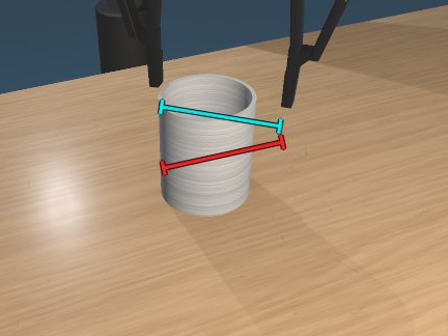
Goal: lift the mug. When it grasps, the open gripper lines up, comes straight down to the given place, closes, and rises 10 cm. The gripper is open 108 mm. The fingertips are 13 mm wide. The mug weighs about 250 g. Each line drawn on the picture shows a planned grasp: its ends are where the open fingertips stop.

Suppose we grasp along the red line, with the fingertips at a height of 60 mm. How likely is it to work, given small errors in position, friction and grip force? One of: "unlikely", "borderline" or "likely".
unlikely
